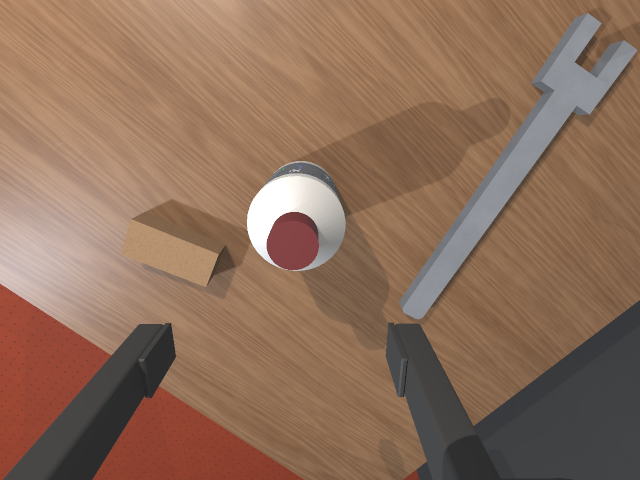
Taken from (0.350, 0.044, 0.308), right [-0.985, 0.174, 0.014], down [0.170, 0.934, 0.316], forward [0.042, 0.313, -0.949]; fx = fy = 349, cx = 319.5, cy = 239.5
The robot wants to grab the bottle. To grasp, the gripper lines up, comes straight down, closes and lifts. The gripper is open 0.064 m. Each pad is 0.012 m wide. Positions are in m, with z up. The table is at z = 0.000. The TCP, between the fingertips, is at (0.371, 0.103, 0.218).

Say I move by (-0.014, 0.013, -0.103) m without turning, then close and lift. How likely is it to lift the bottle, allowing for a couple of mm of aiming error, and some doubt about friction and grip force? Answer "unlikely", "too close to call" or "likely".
unlikely

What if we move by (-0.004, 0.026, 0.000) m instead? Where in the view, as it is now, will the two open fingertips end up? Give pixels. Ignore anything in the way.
(211, 405) and (408, 404)

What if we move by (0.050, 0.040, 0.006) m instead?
(54, 479) and (251, 478)

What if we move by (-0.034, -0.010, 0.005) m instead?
(276, 299) and (509, 299)

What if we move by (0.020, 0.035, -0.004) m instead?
(152, 429) and (337, 428)

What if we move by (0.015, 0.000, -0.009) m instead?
(140, 331) and (336, 331)

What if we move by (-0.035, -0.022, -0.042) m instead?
(284, 214) and (447, 214)

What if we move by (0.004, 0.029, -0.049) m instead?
(224, 332) and (363, 332)

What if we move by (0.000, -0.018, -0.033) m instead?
(193, 246) and (363, 246)
